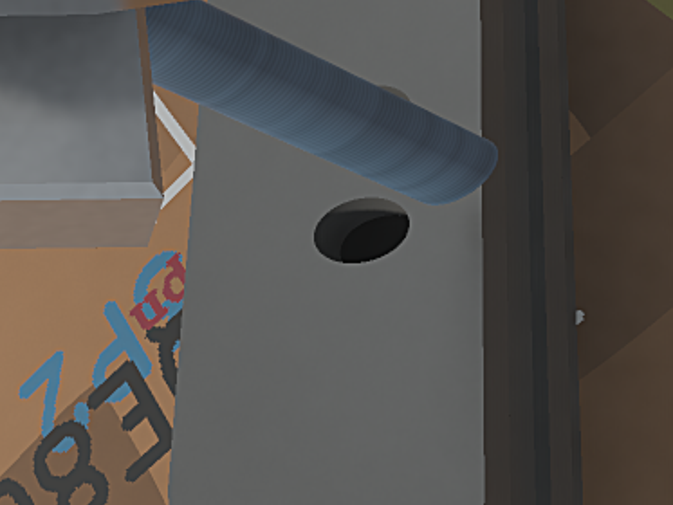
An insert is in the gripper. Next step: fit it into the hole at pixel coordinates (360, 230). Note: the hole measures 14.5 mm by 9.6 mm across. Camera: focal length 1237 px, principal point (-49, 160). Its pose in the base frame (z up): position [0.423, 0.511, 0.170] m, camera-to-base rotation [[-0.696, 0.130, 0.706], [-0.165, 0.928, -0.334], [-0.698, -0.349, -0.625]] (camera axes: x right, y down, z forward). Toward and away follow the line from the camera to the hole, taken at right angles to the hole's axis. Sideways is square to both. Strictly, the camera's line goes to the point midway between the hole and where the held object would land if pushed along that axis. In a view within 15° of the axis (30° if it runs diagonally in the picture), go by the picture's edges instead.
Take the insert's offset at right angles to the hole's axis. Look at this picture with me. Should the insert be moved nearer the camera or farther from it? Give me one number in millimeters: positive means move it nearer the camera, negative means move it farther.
-12.3 mm
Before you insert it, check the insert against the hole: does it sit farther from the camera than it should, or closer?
Closer
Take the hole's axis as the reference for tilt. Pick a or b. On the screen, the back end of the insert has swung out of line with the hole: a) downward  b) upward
a
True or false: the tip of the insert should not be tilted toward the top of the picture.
True
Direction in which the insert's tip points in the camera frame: [0.85, 0.32, 0.43]
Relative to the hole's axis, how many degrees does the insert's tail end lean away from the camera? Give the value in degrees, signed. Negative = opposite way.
+12
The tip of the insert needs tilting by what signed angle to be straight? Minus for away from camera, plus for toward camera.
-12°
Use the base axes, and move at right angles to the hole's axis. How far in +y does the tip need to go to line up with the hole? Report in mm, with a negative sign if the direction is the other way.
+2.7
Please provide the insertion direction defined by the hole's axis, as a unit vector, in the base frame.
[0.00, 0.00, -1.00]
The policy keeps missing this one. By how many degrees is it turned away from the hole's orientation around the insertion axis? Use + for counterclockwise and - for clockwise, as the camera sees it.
10°
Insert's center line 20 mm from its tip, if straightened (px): (377, 112)
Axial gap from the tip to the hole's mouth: 10.0 mm
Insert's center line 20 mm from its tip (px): (341, 119)
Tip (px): (454, 172)
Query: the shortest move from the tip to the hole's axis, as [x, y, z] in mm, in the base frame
[17.9, 2.7, 0.0]
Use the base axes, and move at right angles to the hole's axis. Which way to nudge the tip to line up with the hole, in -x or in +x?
+x
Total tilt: 14°
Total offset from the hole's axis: 18.1 mm
